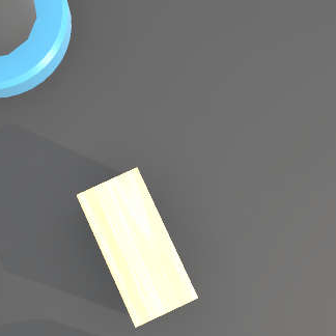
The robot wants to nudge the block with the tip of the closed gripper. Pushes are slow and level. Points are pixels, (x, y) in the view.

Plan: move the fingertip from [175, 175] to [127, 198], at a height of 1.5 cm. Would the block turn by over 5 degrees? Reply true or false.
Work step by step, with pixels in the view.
In the view, it goes mostly left.
The center of mass is at [136, 246].
The push's line passes above the center of mass.
Pushing left, above the center of mass, turns it counterclockwise.
Answer: true
